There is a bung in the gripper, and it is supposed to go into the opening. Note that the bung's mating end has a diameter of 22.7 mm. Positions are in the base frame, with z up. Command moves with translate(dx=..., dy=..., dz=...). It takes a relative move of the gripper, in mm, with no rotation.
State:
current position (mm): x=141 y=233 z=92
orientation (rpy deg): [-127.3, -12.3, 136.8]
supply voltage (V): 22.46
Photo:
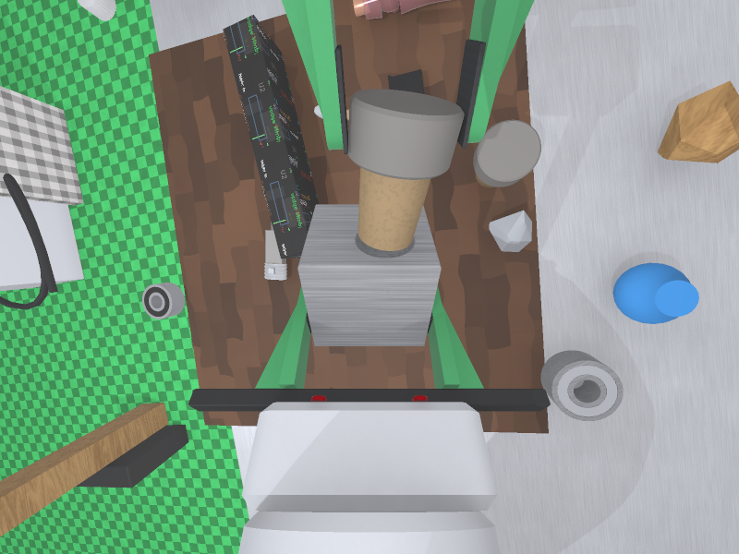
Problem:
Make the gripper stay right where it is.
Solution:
translate(dx=0, dy=0, dz=0)
